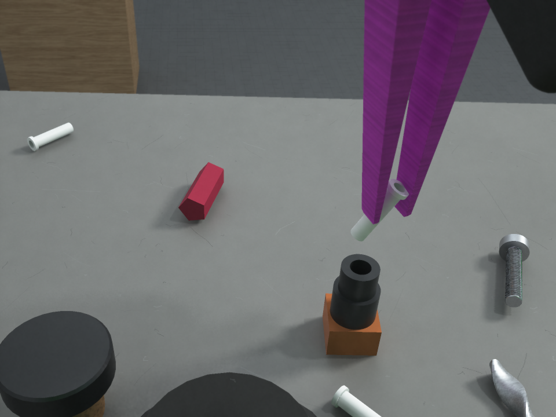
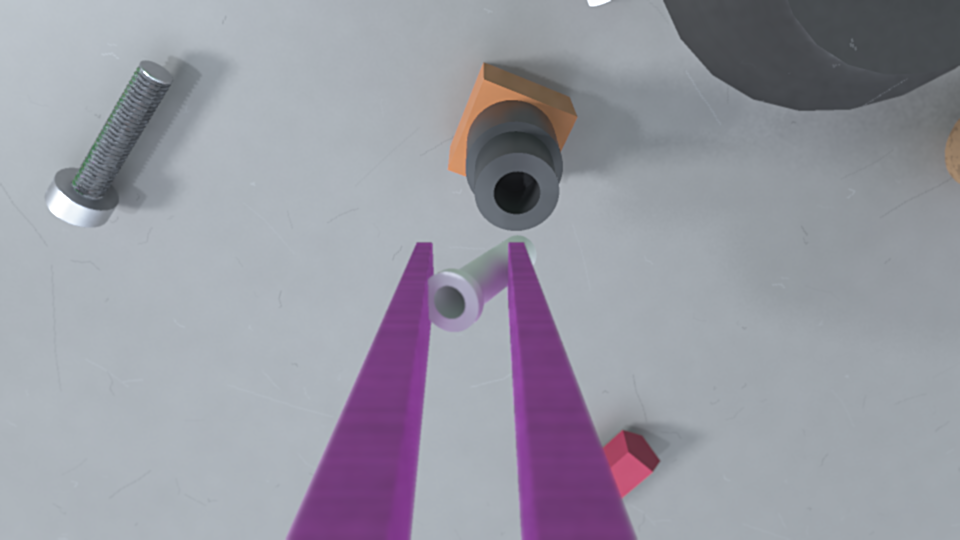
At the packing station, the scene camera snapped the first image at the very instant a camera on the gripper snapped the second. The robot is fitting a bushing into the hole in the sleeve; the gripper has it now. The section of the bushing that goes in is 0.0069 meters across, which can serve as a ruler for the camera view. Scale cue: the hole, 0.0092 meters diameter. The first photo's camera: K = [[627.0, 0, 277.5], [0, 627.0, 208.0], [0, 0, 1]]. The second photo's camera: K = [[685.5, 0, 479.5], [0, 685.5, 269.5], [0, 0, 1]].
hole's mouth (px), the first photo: [360, 267]
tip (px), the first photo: [357, 234]
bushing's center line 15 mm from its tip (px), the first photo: [378, 211]
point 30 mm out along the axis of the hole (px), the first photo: [370, 211]
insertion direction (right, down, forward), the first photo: [-0.05, 0.79, 0.61]
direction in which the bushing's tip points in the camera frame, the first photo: [-0.49, 0.66, 0.57]
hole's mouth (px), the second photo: [516, 193]
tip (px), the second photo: [518, 253]
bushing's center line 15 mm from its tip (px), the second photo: [487, 275]
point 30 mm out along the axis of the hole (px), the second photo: [525, 270]
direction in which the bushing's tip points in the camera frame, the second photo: [0.40, -0.27, 0.88]
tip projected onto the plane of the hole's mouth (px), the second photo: [515, 222]
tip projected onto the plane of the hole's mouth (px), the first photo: [353, 257]

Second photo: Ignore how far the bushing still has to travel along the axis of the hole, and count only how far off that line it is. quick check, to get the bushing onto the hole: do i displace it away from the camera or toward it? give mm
toward the camera, 6.4 mm

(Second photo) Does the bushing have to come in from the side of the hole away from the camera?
Yes

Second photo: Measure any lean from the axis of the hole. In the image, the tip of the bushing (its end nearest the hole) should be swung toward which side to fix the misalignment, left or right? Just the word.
left

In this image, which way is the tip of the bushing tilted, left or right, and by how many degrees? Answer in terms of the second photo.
Right, 22 degrees

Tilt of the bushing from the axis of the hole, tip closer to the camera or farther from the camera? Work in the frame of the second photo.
farther

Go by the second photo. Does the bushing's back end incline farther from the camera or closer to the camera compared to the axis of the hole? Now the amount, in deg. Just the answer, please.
16° closer

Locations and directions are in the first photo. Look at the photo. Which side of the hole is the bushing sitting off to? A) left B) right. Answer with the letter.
A

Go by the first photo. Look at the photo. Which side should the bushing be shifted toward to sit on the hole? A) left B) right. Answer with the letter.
B
